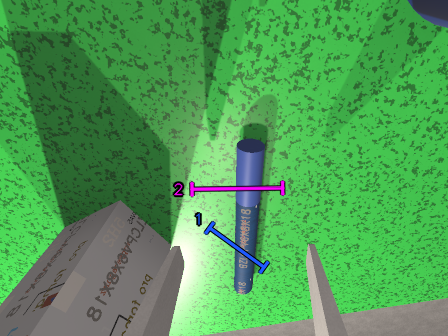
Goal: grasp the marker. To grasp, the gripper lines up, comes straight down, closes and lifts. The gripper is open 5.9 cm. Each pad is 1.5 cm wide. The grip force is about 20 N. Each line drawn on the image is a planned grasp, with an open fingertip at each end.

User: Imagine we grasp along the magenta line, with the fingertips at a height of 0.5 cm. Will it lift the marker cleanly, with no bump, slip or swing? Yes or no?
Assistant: Yes
